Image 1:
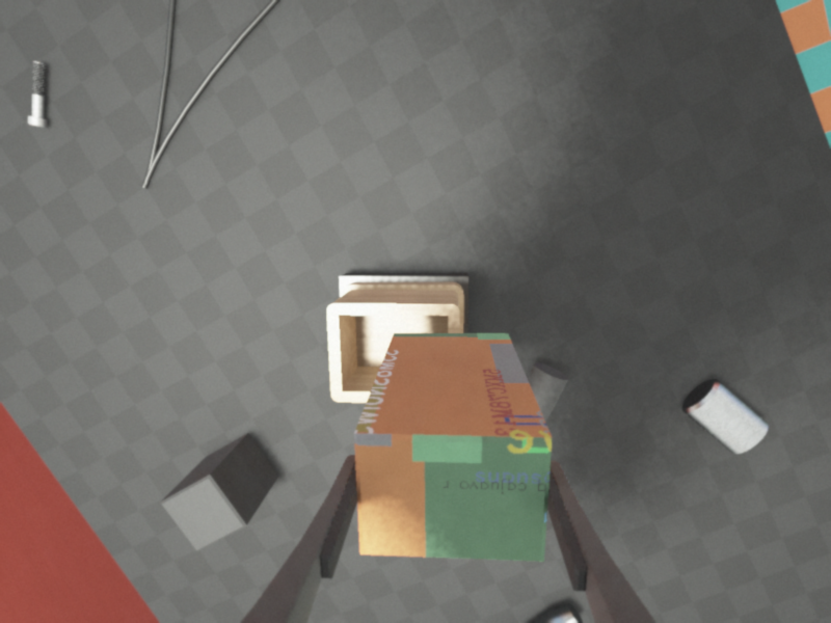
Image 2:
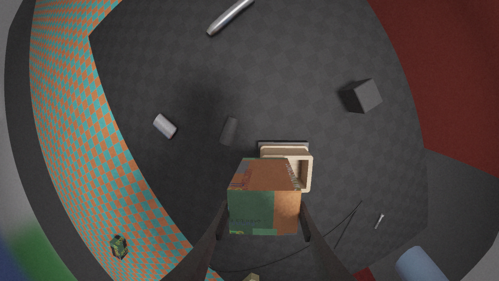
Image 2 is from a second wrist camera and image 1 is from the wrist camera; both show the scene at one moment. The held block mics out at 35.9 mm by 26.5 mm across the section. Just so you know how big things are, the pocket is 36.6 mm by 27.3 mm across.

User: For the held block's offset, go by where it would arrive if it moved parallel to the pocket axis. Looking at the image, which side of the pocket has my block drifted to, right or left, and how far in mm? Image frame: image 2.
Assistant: Left, 18.2 mm

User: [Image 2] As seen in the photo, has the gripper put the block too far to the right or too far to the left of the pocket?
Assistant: It has put it too far to the left.

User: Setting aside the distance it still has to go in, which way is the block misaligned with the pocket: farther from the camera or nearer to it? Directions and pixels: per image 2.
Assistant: Nearer

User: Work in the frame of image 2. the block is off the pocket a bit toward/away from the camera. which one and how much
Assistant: toward, 7.0 mm

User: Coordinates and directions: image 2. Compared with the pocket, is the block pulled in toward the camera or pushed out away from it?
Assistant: Pulled in

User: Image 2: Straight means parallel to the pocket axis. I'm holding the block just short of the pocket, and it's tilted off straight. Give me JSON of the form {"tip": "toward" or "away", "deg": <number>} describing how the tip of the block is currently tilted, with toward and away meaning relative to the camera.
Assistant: {"tip": "away", "deg": 2}
